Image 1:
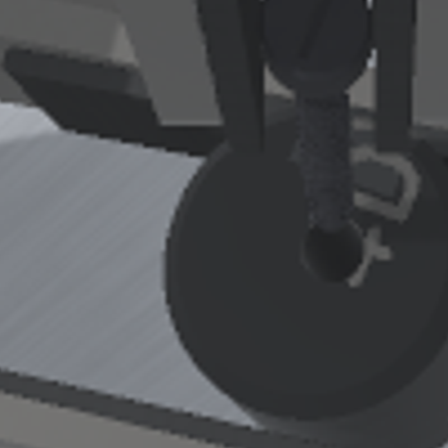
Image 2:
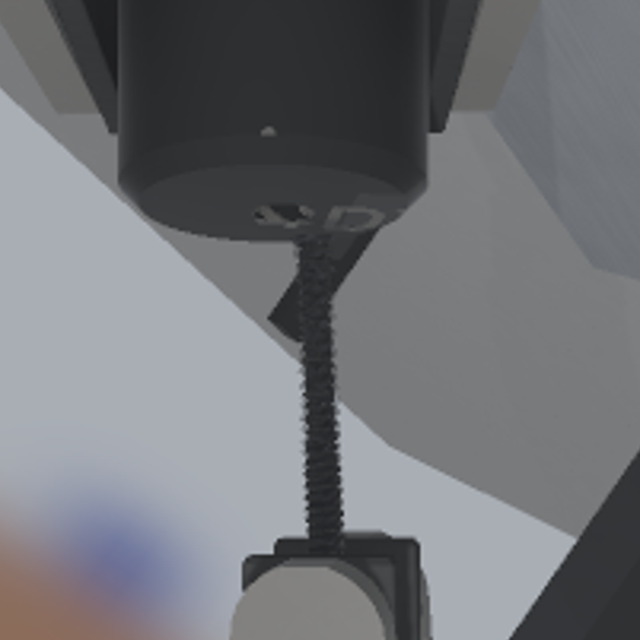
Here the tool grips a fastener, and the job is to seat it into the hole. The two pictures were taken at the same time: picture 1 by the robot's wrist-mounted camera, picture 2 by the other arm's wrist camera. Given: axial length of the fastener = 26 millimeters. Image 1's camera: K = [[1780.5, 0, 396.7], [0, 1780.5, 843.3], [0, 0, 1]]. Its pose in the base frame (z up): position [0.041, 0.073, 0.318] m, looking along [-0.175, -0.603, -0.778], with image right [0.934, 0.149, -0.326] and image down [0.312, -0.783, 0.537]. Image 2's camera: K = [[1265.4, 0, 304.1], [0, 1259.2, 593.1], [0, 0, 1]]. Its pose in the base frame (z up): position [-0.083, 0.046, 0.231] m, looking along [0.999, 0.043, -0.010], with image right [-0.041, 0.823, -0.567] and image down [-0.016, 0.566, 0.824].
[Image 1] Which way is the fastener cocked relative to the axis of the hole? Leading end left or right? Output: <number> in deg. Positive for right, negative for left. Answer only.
-11.2
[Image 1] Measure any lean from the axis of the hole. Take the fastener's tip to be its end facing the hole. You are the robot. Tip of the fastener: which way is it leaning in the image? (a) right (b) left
b
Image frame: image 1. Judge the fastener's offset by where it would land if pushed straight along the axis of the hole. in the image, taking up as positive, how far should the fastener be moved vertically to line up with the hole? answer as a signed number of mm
-2 mm
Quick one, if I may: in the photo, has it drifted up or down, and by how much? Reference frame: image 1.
Up, 2 mm
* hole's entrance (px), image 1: (333, 250)
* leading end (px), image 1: (330, 209)
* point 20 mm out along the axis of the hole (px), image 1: (251, 127)
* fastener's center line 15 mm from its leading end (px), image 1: (322, 114)
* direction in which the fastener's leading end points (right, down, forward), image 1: [-0.01, -0.01, 1.00]
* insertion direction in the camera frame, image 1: [0.18, 0.00, 0.98]
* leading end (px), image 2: (312, 235)
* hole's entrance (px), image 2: (283, 213)
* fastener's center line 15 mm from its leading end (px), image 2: (322, 454)
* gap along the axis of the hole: 2 mm
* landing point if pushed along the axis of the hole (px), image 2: (312, 211)
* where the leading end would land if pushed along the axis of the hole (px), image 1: (336, 218)
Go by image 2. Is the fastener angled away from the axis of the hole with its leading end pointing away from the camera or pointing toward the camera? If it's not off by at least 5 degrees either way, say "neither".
toward
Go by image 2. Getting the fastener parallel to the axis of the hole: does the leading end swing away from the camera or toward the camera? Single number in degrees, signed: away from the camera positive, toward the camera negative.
+10.8
